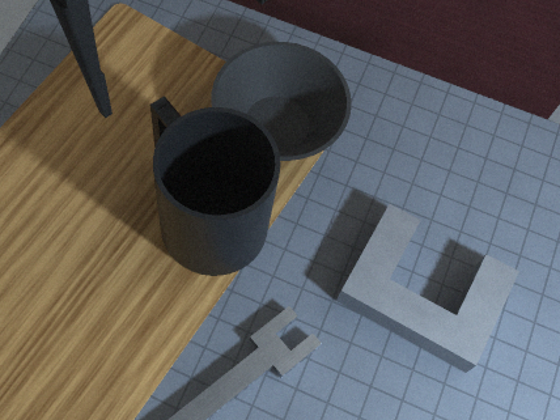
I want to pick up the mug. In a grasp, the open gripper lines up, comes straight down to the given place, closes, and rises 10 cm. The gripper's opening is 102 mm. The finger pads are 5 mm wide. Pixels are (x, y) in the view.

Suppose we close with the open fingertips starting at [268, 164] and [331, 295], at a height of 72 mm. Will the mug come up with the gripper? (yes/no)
no
